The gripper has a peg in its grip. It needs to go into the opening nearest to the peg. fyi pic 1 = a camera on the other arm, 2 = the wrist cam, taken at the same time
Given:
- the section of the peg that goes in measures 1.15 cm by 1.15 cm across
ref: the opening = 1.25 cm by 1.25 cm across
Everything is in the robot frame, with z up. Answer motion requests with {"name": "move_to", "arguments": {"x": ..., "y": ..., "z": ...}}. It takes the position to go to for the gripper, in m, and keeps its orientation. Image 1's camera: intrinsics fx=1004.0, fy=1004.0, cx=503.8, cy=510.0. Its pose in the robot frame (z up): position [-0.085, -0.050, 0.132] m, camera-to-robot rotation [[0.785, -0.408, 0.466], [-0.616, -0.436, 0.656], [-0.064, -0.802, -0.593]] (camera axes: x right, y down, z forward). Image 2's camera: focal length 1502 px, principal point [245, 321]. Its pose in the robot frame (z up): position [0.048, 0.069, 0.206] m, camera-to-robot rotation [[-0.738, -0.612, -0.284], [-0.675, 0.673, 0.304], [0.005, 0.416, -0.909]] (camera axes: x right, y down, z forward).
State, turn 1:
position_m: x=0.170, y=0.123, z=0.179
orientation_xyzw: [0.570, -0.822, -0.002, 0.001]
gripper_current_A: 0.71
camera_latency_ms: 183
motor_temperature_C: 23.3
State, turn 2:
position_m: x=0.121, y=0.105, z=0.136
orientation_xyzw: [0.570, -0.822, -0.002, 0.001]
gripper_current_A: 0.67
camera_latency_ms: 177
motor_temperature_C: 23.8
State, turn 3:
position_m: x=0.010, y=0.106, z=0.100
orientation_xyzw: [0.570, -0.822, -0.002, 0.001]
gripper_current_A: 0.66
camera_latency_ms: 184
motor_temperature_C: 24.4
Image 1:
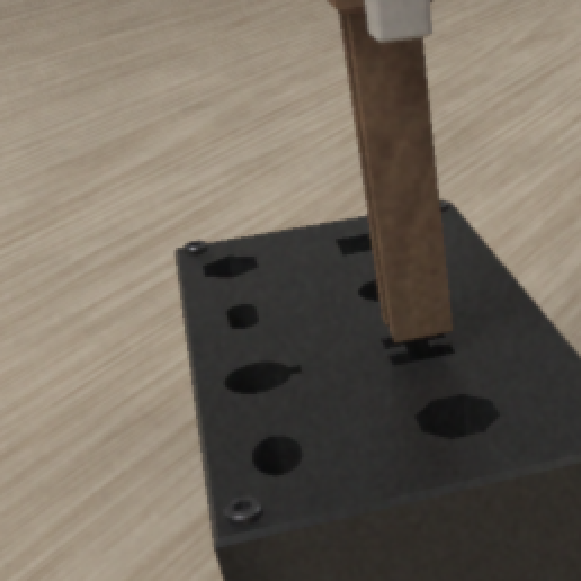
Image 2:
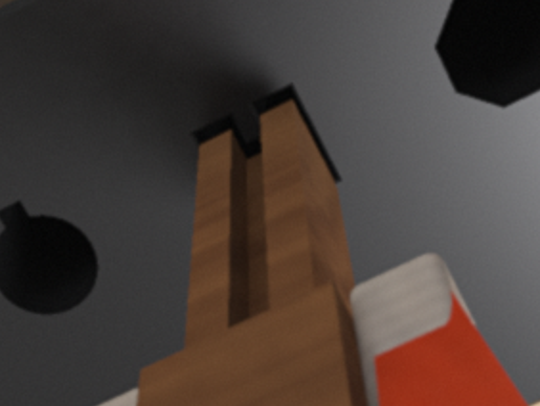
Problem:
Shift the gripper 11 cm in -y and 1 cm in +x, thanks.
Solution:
{"name": "move_to", "arguments": {"x": 0.020, "y": -0.004, "z": 0.100}}
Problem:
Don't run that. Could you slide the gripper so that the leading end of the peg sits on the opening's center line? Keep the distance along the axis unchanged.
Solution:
{"name": "move_to", "arguments": {"x": 0.010, "y": 0.106, "z": 0.100}}
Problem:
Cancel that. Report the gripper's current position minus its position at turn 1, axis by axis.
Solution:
x=-0.160, y=-0.017, z=-0.079
